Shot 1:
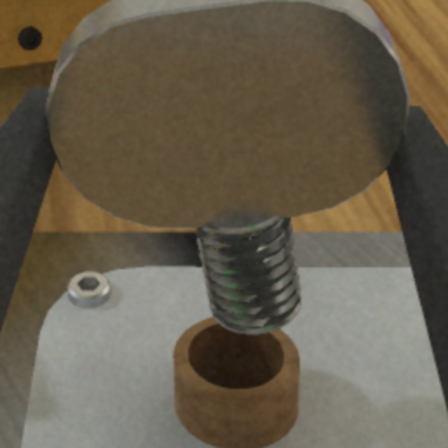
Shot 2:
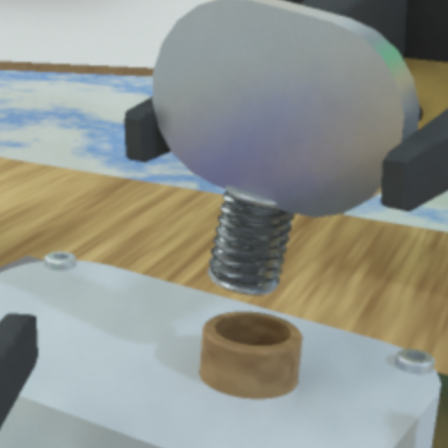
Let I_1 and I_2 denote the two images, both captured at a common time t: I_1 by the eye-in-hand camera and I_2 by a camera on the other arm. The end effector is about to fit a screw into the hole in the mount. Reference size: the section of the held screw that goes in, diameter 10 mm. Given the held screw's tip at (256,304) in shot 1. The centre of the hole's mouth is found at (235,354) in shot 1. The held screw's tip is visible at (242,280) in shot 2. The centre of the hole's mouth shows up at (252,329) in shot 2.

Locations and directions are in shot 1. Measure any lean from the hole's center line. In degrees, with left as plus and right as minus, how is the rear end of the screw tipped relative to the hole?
+7°
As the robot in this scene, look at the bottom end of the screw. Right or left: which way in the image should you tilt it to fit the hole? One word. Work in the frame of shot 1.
left
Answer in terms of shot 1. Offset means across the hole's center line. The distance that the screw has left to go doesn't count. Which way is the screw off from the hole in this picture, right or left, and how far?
Right, 2 mm
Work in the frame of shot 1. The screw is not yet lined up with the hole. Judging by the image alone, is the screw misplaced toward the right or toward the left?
Toward the right
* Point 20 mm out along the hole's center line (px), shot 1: (235,200)
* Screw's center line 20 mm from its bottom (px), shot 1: (230,144)
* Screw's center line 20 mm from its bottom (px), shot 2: (272,139)
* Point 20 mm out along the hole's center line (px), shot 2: (265,187)
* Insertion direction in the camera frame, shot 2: [-0.06, 0.95, 0.29]
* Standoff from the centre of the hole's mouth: 7 mm
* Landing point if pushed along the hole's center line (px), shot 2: (238,325)
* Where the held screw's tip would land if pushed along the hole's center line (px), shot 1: (255,354)
